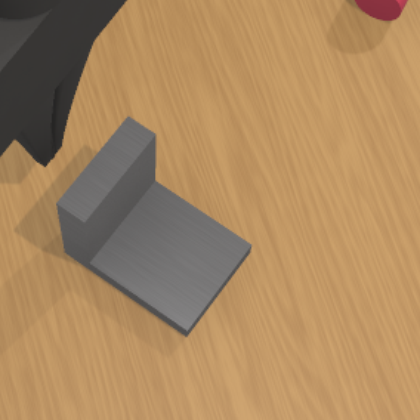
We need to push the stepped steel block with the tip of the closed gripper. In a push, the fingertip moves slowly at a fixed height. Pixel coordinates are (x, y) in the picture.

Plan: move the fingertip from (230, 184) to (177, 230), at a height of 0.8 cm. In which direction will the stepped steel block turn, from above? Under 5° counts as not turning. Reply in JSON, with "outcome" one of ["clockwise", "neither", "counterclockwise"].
{"outcome": "clockwise"}
